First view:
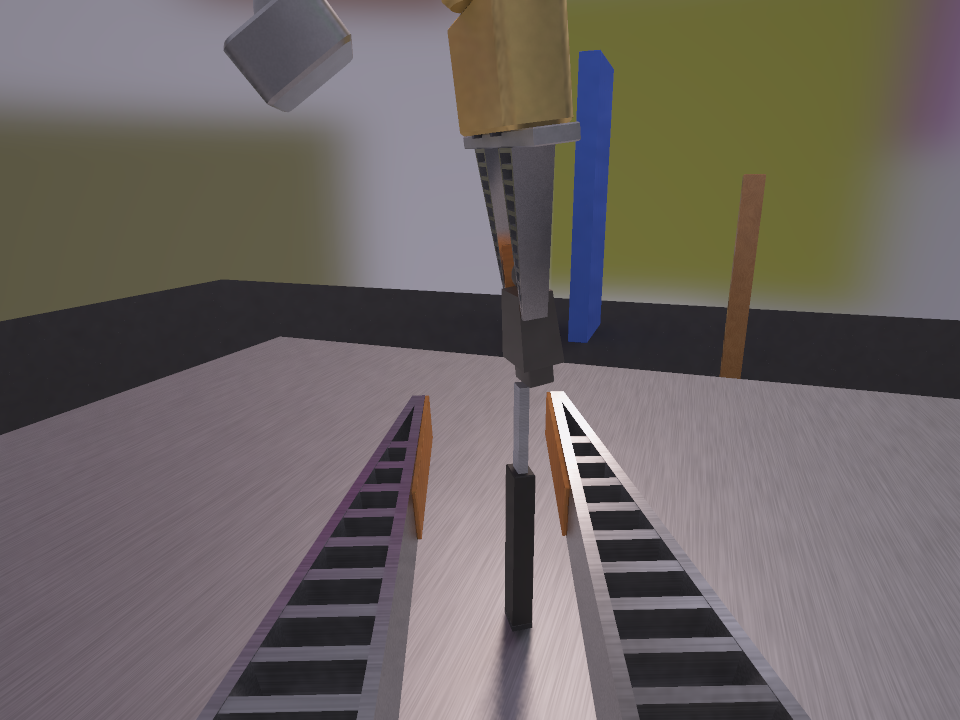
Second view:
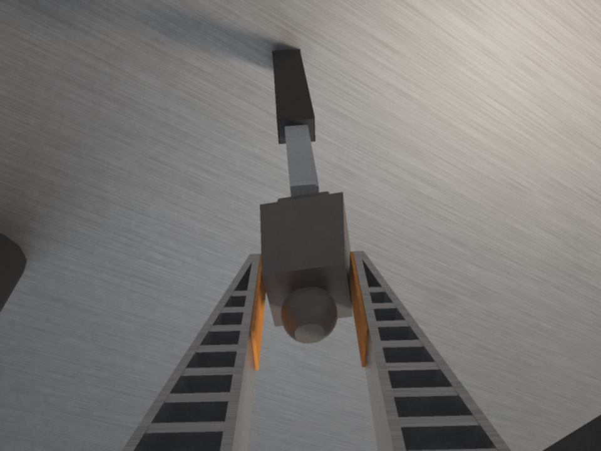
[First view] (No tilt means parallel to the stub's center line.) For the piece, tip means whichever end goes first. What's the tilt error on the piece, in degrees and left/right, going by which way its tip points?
6° right

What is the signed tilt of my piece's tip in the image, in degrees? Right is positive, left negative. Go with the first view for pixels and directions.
6°

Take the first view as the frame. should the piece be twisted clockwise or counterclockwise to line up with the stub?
clockwise

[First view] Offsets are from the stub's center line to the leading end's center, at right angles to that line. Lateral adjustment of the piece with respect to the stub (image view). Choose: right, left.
Left

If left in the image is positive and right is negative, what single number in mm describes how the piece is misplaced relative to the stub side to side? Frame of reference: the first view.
-6.3 mm

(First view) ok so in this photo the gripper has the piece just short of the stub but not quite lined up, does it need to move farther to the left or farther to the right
farther to the left

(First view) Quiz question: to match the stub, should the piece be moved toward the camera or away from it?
Toward it

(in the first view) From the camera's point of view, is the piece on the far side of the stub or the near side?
The far side

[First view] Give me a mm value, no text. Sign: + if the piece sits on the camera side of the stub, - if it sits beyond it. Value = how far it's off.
-2.1

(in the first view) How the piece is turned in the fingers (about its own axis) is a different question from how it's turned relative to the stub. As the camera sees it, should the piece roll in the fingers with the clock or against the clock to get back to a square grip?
with the clock

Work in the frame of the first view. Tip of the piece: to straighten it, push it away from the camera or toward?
Toward

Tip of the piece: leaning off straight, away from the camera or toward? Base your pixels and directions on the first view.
Away

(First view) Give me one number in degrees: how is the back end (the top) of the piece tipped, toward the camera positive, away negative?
+5°
